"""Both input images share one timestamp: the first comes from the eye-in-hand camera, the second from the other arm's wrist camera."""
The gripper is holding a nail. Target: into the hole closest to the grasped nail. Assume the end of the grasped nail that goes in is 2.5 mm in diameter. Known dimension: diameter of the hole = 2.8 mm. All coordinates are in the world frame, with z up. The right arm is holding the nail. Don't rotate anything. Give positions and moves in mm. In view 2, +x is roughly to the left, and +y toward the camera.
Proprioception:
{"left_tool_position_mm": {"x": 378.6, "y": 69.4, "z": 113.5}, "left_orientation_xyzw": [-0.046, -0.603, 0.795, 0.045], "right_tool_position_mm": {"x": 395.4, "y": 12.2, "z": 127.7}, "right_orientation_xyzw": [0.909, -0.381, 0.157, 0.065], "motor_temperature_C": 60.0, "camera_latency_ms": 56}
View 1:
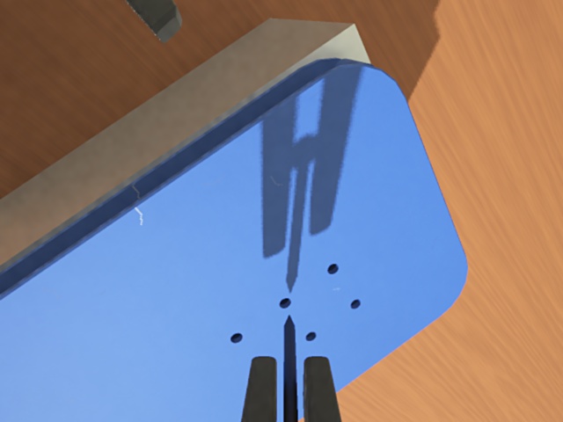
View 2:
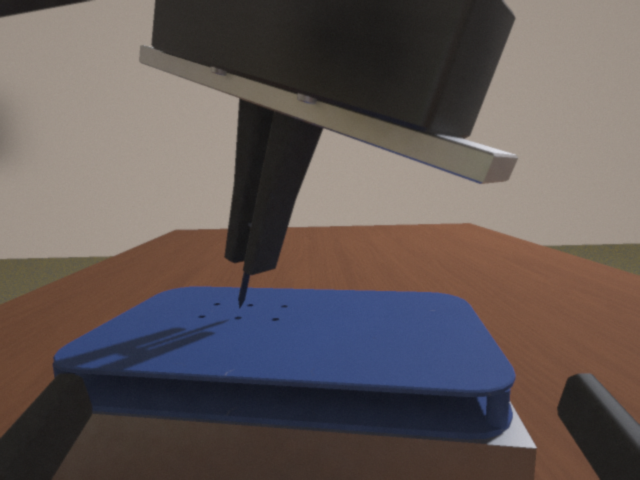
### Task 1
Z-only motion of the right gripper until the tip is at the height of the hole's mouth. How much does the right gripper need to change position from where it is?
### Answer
{"x": 0.0, "y": 0.0, "z": -3.3}
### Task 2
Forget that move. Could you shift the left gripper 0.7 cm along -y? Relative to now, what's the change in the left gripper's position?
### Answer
{"x": 0.0, "y": -7.0, "z": 0.0}
